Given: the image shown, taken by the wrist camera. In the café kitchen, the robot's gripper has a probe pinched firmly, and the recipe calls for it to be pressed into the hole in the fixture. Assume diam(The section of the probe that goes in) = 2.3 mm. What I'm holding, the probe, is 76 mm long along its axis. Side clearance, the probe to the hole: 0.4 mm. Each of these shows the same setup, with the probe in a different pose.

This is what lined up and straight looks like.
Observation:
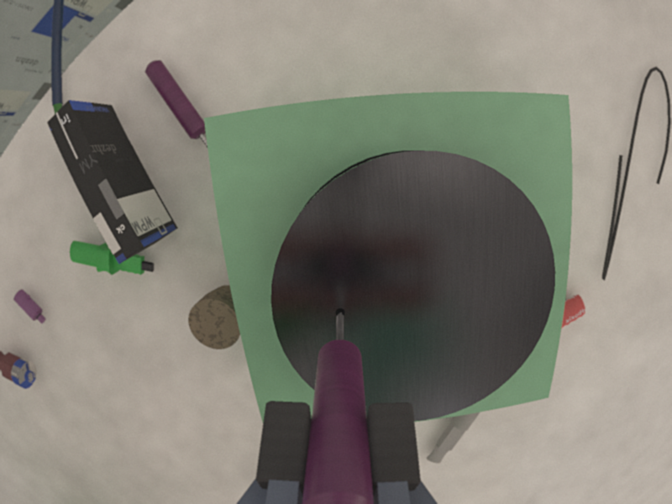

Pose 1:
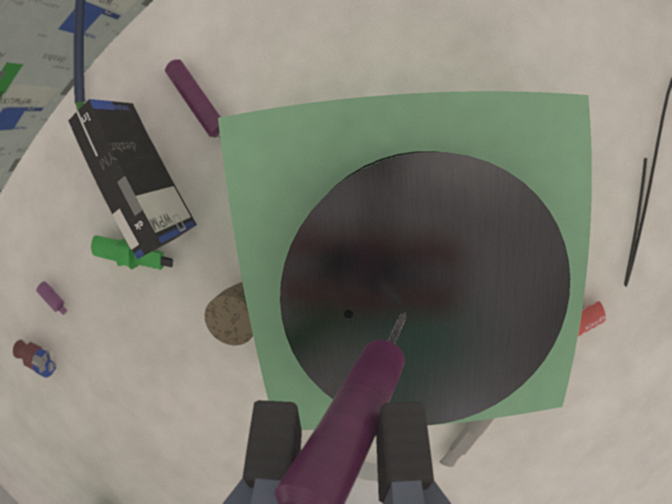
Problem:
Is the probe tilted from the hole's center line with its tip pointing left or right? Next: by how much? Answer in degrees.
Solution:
Right, 15°
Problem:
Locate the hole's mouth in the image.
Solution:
(348, 314)

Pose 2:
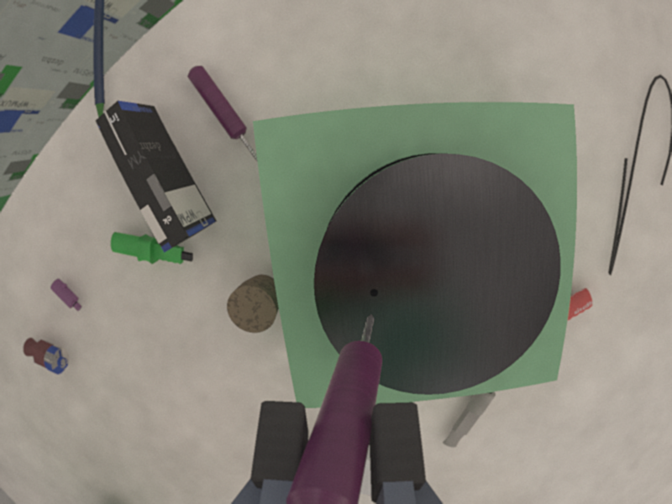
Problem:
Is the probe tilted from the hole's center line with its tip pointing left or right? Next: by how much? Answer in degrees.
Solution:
Right, 7°
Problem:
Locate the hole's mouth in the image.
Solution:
(374, 292)

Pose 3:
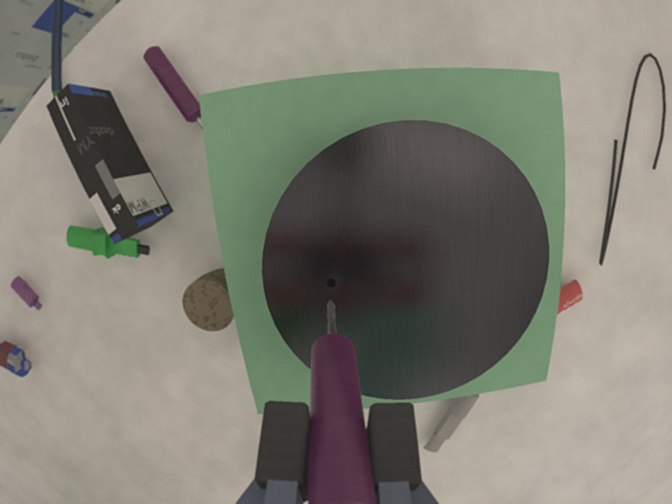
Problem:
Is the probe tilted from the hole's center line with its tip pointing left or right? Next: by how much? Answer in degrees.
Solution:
Left, 3°
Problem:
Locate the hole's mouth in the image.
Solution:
(331, 283)

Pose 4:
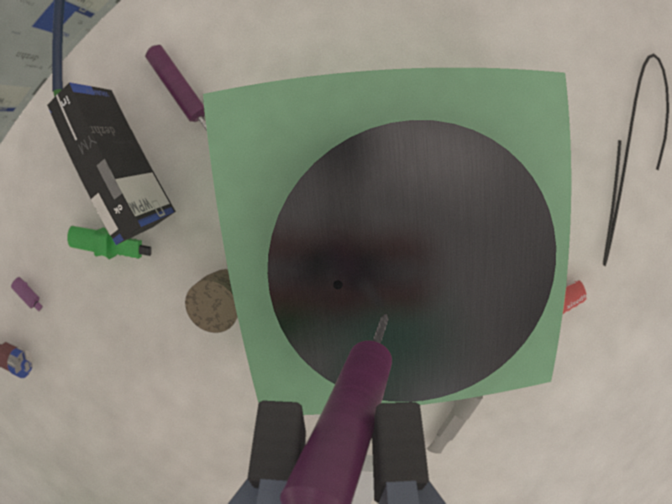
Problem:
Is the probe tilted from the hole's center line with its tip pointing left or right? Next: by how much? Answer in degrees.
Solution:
Right, 14°
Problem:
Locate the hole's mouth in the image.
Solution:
(337, 284)

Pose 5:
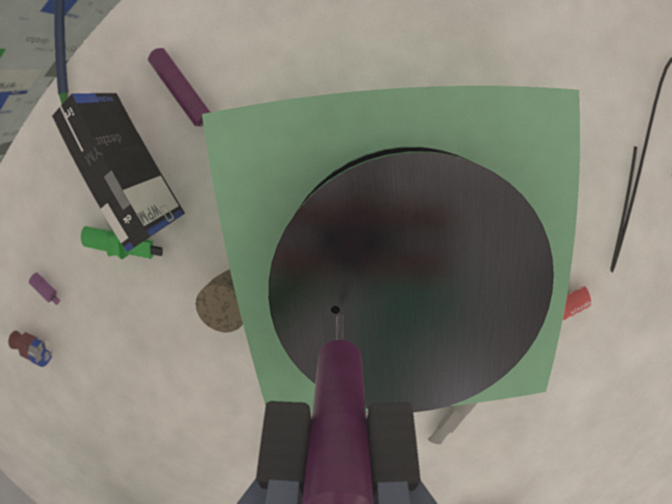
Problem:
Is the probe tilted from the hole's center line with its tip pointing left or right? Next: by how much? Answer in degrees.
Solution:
Left, 2°
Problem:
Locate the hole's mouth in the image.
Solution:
(335, 309)

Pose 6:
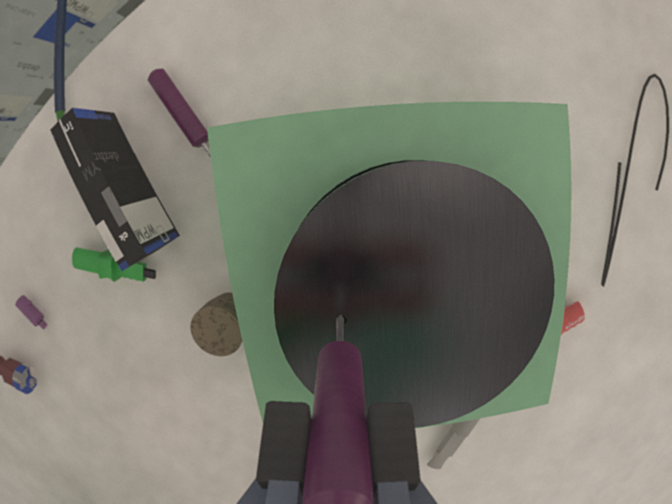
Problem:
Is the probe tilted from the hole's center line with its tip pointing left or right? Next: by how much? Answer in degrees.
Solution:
0°
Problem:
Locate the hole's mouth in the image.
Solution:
(342, 320)

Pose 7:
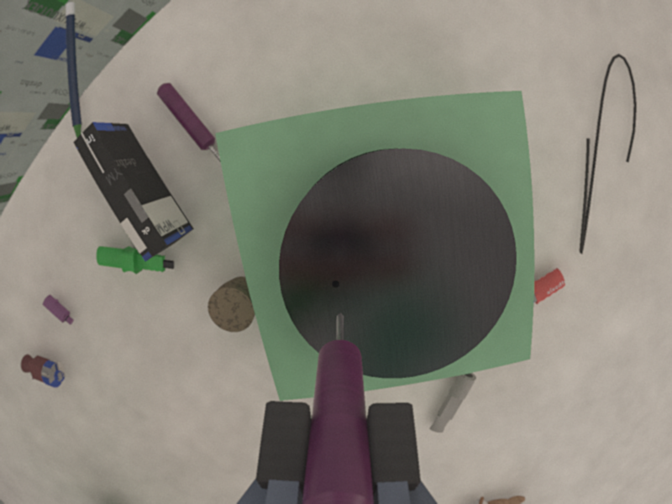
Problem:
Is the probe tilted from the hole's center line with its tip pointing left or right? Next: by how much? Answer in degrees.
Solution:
0°
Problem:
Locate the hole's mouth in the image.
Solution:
(335, 284)
